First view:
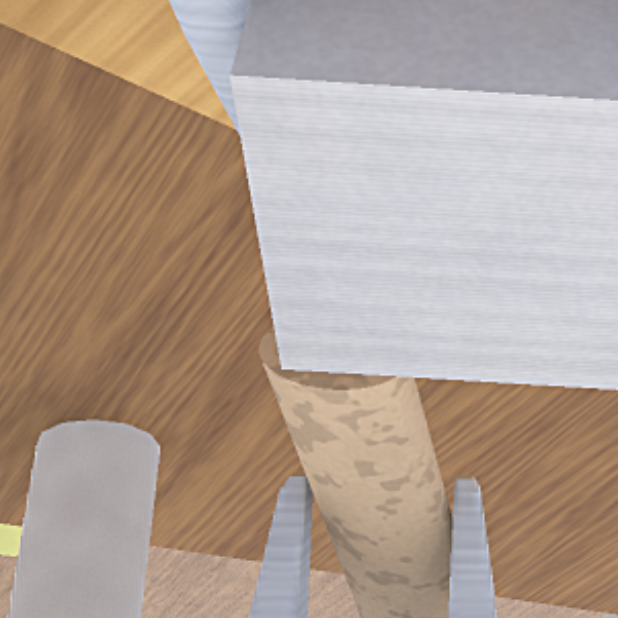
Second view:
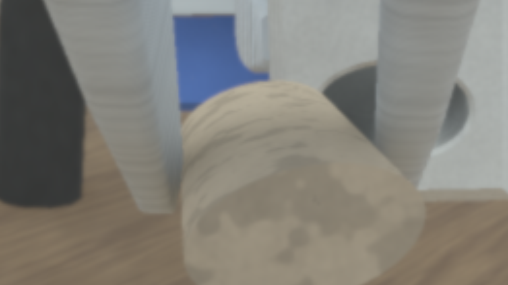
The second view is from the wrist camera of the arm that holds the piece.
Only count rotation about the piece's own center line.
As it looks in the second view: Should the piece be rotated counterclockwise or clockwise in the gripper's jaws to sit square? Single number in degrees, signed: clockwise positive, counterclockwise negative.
15

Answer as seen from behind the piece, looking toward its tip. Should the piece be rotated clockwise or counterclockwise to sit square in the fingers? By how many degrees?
Clockwise, 15 degrees

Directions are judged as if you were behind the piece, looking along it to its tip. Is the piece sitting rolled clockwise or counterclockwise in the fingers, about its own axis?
Counterclockwise

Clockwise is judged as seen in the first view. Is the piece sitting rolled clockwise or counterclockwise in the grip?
Clockwise
